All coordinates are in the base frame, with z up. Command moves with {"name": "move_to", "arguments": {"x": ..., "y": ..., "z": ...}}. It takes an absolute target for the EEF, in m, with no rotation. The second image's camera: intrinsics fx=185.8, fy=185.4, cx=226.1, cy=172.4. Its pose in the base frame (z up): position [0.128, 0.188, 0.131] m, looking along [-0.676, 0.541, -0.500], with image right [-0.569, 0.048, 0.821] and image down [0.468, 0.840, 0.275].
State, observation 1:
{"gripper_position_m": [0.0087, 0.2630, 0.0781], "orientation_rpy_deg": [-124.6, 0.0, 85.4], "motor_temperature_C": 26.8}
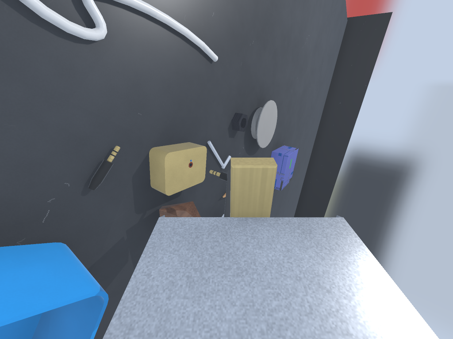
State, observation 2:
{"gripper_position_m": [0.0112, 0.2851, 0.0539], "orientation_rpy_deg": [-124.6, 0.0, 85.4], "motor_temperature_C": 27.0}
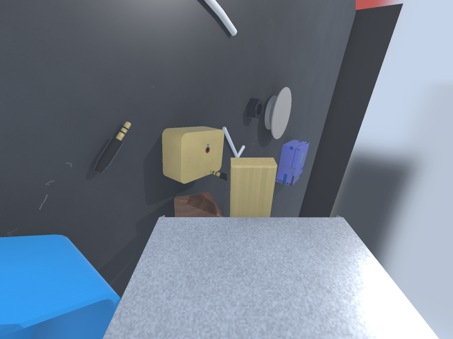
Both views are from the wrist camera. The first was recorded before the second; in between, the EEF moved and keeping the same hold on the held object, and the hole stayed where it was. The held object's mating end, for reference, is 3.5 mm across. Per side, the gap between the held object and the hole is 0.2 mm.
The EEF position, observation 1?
[0.0087, 0.2630, 0.0781]
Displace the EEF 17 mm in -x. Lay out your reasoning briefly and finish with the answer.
Now at [0.0112, 0.2851, 0.0539]
Move by [-0.0170, 0.0000, 0.0000]
x: 0.0112 - 0.0170 = -0.0058
y: 0.2851 + 0.0000 = 0.2851
z: 0.0539 + 0.0000 = 0.0539
=> {"name": "move_to", "arguments": {"x": -0.0058, "y": 0.2851, "z": 0.0539}}
